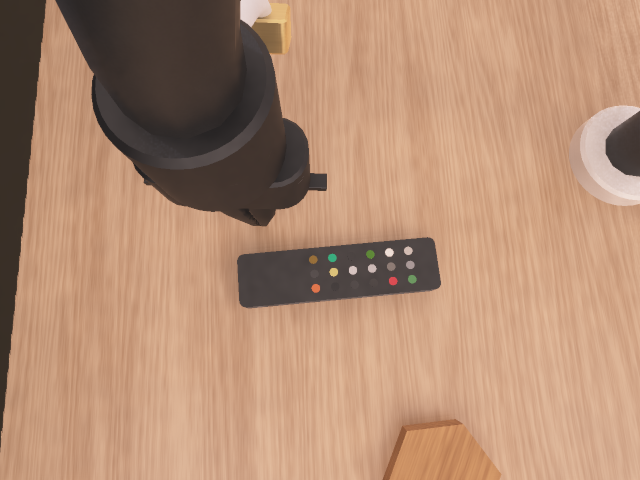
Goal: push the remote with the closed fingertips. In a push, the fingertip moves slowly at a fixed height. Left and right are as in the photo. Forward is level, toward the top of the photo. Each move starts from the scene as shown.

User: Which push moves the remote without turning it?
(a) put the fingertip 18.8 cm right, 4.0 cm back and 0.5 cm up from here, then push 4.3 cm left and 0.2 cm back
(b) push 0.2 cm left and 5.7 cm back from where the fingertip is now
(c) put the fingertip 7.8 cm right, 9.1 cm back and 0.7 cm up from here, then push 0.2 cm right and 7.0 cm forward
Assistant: (a)

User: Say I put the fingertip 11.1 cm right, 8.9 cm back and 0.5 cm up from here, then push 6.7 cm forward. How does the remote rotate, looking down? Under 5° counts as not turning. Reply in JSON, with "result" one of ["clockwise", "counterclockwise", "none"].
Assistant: {"result": "counterclockwise"}
